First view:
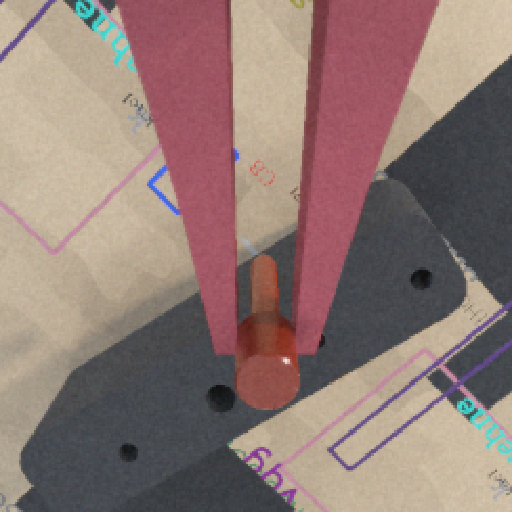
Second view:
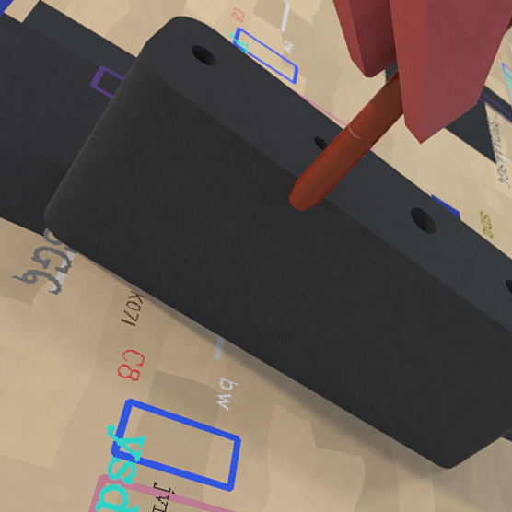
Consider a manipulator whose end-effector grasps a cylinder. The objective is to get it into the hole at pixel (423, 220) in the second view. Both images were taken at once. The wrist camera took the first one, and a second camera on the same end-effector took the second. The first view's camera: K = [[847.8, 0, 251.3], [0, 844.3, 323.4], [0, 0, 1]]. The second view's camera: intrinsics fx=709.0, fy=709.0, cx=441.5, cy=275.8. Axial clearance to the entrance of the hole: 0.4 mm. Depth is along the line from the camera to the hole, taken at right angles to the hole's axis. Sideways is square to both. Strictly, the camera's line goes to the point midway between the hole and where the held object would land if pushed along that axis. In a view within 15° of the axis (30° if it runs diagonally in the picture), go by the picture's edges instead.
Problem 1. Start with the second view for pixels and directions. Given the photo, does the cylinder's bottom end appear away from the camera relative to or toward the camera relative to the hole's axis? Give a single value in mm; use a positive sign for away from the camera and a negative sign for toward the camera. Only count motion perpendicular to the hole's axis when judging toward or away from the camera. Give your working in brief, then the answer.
The second view: tip at [296, 203], hole at [423, 220]
The first view: tip at [263, 261], hole at [220, 398]
Let g be the gap along the axis, d the offset away from the second view's camera, and s the offset to the right in the second view
s ≈ -22.9 mm
In the second view it looks -16.7 mm out along the axis: 0.88 g + 0.48 d + 0.03 s = -16.7
In the first view it looks -36.8 mm out along the axis: 0.42 g + 0.8 d + 0.42 s = -36.8
Solving: g = 0.5 mm, d = -34.2 mm
=> -34.2
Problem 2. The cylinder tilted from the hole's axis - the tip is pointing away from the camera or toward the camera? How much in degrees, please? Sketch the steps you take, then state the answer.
If it were straight, the cylinder would be seen about 55° from end-on
It's seen about 64° from end-on
Its back end leans 64 - 55 = 9° away from the camera, so its tip points toward the camera
=> Toward, 9°
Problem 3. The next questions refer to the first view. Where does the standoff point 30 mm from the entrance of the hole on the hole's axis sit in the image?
[211, 450]
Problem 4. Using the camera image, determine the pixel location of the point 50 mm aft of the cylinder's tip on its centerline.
[266, 357]
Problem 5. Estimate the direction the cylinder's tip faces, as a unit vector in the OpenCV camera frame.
[0.00, -0.46, 0.89]
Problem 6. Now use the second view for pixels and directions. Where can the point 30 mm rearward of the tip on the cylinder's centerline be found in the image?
[393, 100]
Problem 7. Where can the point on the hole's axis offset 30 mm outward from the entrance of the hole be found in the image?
[507, 142]
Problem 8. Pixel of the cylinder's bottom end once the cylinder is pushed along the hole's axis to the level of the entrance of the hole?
[295, 205]
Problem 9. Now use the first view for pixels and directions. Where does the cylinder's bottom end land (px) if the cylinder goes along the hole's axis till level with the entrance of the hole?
[263, 260]
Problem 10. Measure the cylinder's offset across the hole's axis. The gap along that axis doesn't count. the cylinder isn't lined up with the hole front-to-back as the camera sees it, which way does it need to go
back, away from the camera
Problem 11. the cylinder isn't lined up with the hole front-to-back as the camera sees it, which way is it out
forward, toward the camera
